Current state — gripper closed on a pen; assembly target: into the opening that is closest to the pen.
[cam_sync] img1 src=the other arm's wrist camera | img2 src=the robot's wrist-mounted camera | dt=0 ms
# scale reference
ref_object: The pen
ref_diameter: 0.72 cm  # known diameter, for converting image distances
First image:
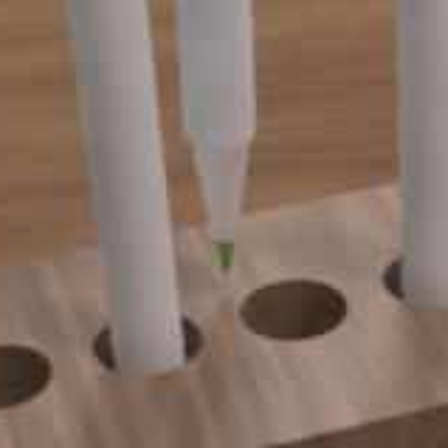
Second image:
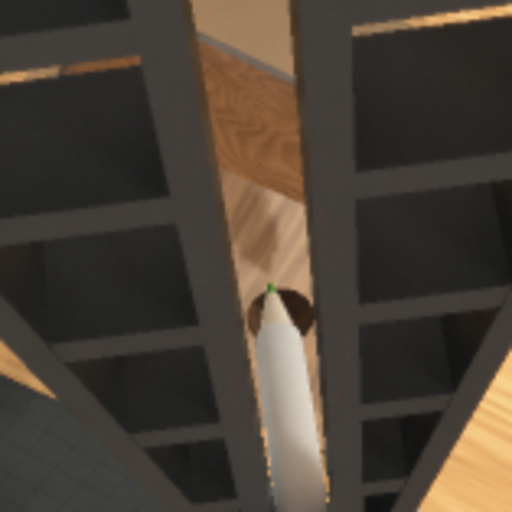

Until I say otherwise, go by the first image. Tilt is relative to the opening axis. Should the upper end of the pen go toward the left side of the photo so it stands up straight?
Yes
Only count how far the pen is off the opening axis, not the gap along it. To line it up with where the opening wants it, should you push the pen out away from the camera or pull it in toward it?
Pull in
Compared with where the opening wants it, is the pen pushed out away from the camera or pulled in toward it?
Pushed out
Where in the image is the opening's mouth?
(293, 309)
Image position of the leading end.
(226, 270)
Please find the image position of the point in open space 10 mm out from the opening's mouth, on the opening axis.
(288, 226)
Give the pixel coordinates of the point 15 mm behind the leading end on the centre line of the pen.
(220, 144)
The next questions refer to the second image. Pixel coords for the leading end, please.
(270, 283)
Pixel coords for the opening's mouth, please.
(280, 317)
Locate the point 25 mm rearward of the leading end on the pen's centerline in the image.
(282, 374)
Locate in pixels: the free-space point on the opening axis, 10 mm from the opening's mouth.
(284, 350)
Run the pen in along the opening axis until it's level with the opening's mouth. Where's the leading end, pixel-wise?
(269, 276)
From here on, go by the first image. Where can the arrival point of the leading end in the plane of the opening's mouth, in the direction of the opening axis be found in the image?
(228, 289)
